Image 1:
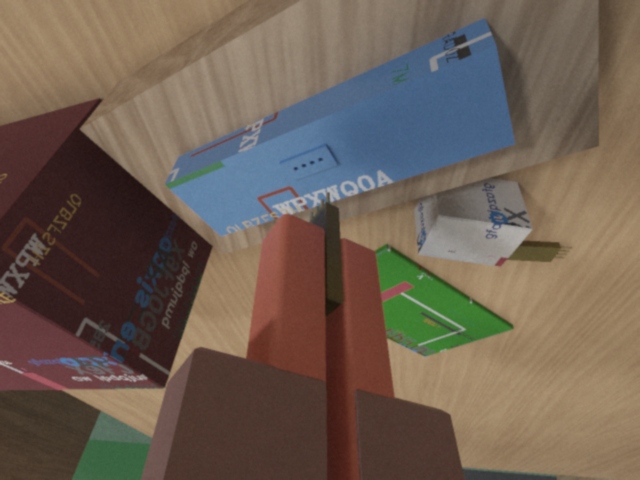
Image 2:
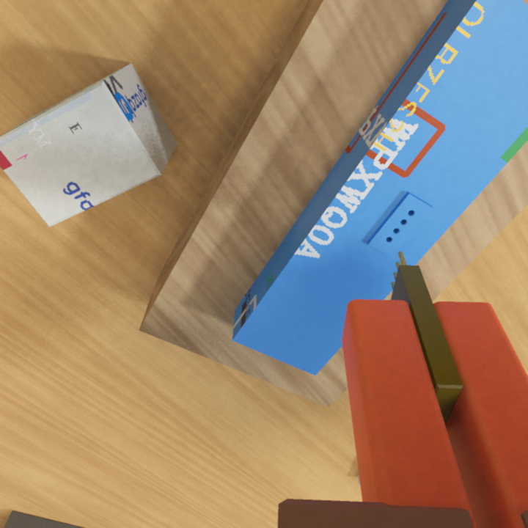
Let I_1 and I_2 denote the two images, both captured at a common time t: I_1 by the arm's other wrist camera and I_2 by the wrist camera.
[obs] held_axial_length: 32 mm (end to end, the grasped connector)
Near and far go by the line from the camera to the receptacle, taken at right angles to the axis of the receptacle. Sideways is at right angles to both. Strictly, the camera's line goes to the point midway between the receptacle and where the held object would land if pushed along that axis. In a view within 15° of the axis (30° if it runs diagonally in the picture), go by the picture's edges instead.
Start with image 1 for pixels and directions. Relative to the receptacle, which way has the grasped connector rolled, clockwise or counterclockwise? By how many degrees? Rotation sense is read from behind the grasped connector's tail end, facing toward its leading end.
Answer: 30° counterclockwise
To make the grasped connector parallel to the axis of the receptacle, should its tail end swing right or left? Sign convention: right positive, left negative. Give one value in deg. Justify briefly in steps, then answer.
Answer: Leading end at [319, 203]
10 mm back along its center line: [319, 232]
If it were straight, that would be at [315, 234]
The difference has a component of 3.6 px right
At about 4.37 px/mm, that's 3.6 / 4.37 = 0.8 mm
Its tail end leans asin(0.8 / 10) = 5° that way, so its leading end points left
Answer: -5
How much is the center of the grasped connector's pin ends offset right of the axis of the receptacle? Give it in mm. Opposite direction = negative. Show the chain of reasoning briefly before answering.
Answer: Leading end at [319, 203], receptacle at [308, 164]
Gap along the axis ≈ 13.8 mm
Pushed straight in, it lands at [324, 166]
Its miss has a component of 16.2 px right
Scale that way ≈ 3.73 px/mm
Offset = 16.2 / 3.73 = 4.3 mm
Answer: 4.3
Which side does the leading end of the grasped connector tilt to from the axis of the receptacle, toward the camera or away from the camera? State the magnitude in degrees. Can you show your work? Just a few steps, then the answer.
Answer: If it were straight, the grasped connector would be seen about 46° from end-on
It's seen about 42° from end-on
Its tail end leans 46 - 42 = 4° toward the camera, so its leading end points away from the camera
Answer: 4° away
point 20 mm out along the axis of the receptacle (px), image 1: [298, 220]
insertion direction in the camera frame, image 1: [0.09, -0.77, 0.63]
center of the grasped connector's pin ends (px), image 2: [396, 268]
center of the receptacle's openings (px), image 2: [399, 226]
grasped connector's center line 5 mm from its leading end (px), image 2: [402, 285]
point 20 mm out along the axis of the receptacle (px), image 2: [428, 277]
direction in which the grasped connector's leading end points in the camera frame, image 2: [0.04, -0.63, 0.78]
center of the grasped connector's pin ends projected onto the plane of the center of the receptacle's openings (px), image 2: [381, 234]
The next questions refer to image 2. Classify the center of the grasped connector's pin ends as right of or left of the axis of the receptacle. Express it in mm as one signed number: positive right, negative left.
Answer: -4.3
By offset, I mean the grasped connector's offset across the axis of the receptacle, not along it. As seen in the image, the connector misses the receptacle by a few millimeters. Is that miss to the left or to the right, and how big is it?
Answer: To the left, 4.3 mm
